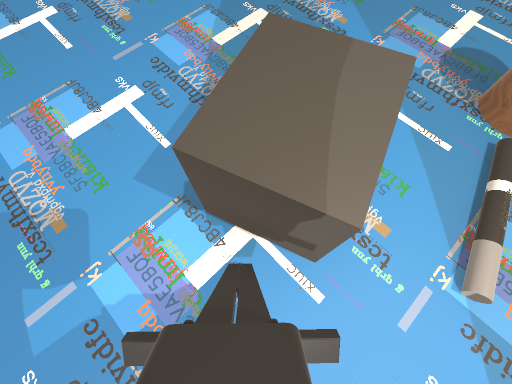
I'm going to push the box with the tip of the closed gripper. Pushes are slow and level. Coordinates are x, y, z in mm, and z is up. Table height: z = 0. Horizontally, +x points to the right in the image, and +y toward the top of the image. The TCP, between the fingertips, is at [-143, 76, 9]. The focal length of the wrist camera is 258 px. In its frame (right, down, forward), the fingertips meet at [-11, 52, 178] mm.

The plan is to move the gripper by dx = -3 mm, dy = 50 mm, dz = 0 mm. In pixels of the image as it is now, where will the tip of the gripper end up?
[238, 200]

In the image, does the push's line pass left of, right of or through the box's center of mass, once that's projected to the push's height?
Left of it

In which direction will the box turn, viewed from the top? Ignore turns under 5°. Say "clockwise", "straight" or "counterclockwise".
clockwise
